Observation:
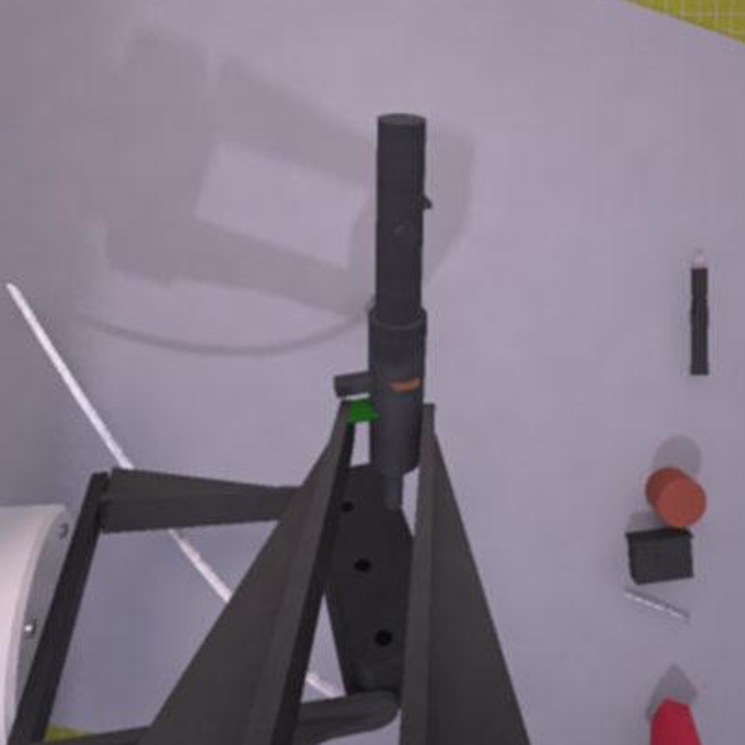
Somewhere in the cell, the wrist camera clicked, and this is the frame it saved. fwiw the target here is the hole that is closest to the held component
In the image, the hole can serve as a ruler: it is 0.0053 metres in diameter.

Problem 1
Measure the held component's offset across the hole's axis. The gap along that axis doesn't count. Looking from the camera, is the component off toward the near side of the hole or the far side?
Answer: Near side
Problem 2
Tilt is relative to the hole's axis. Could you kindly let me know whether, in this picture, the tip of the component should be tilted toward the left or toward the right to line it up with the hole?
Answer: The tip should be tilted toward the left.
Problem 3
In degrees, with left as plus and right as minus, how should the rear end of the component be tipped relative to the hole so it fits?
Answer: -2°
